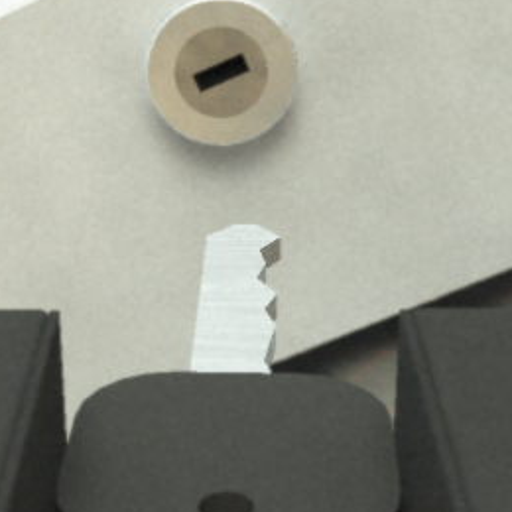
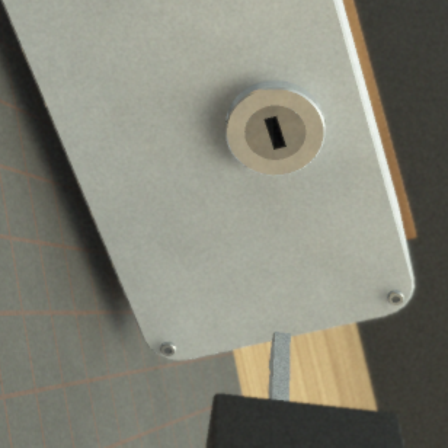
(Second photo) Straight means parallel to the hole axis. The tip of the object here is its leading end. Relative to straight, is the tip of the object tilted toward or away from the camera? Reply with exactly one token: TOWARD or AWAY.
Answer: AWAY

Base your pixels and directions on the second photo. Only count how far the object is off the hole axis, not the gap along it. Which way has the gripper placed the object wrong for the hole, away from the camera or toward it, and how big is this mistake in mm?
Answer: Away from the camera, 3.6 mm.

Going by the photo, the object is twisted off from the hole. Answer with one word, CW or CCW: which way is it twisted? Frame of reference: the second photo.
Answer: CW

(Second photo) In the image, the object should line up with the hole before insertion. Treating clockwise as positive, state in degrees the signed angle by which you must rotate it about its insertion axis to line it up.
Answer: -24°

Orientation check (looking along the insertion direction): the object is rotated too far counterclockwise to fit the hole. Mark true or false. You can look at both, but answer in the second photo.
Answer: False
